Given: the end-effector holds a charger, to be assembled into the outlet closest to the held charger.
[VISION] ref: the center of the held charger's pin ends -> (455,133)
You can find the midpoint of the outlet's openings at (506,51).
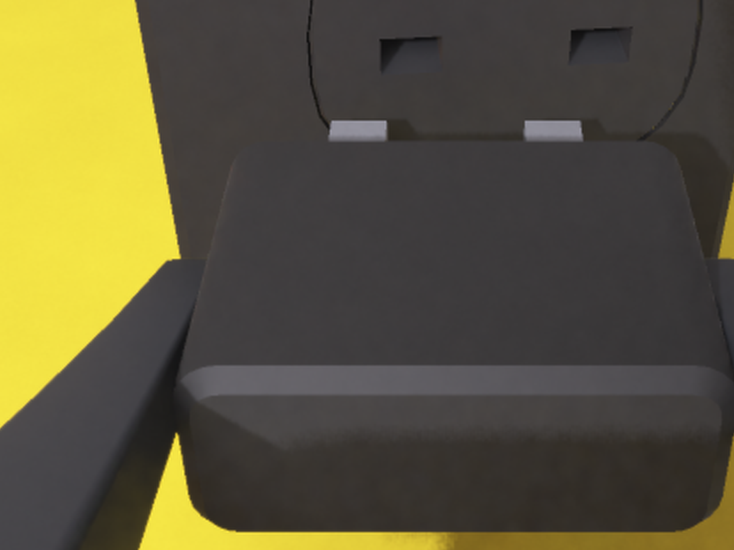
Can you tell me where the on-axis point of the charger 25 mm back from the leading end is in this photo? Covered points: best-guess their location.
(455,264)
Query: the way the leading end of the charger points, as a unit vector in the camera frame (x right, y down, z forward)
[0.00, -0.59, 0.81]
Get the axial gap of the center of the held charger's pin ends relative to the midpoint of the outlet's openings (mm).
5.9
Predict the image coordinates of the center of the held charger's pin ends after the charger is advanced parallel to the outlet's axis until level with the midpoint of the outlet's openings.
(450,102)
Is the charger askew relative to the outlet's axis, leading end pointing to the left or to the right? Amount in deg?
5° right
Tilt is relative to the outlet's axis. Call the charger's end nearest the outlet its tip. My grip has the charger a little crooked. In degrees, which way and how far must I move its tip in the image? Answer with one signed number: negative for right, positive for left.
5°
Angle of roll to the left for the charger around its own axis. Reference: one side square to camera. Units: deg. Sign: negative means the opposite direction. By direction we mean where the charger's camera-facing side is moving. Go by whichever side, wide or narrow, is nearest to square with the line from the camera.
0
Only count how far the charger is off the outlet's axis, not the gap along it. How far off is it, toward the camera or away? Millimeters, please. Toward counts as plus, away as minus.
-5.5 mm
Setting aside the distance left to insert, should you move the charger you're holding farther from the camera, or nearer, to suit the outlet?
Nearer
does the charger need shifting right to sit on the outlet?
yes
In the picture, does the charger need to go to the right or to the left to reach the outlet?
It needs to go to the right.
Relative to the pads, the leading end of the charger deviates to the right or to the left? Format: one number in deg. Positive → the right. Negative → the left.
0
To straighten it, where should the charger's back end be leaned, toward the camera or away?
It should be leaned away from the camera.
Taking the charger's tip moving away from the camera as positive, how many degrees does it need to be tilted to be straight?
-7°
